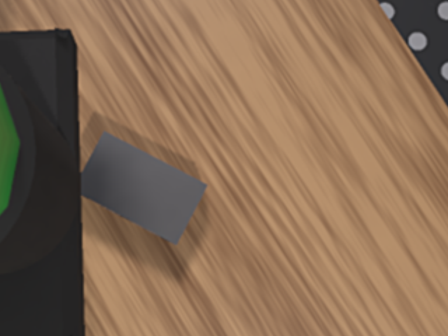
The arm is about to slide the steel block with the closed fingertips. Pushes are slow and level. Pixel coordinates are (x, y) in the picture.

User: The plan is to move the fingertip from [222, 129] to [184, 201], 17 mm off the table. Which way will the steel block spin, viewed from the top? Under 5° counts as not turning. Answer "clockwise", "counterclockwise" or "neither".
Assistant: clockwise
